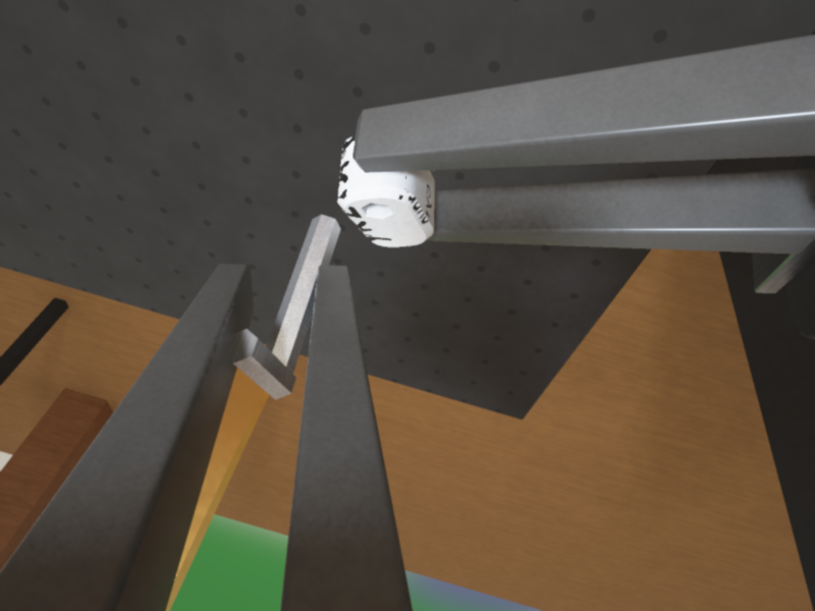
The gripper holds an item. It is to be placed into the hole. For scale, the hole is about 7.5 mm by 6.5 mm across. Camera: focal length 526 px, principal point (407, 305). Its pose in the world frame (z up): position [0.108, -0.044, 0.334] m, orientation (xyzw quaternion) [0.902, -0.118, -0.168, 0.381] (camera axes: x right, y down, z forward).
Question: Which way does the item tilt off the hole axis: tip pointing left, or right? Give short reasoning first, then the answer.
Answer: Tip at (327, 222)
30 mm back along its center line: (288, 334)
If it were straight, that would be at (315, 346)
The difference has a component of 26.5 px left
At about 4.73 px/mm, that's 26.5 / 4.73 = 5.6 mm
Its back end leans asin(5.6 / 30) = 11° that way, so its tip points right
Answer: Right
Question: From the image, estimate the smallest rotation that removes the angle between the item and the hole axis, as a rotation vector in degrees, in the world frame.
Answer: [15, 3, 2]
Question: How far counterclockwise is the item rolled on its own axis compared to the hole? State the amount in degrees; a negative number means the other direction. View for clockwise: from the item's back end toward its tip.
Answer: -2
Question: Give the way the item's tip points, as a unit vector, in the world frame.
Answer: [0.06, 0.21, -0.98]
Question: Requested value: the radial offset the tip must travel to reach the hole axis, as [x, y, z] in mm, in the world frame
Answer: [11.3, -2.9, -1.5]
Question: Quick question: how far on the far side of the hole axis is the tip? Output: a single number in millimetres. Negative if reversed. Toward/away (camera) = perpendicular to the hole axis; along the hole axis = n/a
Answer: 3.1
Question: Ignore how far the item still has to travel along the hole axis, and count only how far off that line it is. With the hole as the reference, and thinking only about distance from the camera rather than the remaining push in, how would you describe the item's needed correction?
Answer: Closer to the camera
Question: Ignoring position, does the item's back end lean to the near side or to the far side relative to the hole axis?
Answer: Near side
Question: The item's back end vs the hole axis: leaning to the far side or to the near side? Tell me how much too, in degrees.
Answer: Near side, 11°
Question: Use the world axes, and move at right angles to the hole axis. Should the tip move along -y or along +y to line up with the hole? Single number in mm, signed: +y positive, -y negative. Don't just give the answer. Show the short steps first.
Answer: Move right ≈ 11.4 mm, along [0.85, -0.46, -0.23]
Move to the far side ≈ -3.1 mm, along [-0.52, -0.76, -0.38]
y: 11.4 × -0.46 + -3.1 × -0.76 = -2.9 mm
Answer: -2.9
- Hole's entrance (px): (376, 211)
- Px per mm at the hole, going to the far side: 2.0
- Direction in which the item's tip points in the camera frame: [0.20, -0.86, 0.48]
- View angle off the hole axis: 63°
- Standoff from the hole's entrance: 2.7 mm
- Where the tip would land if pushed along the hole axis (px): (328, 212)
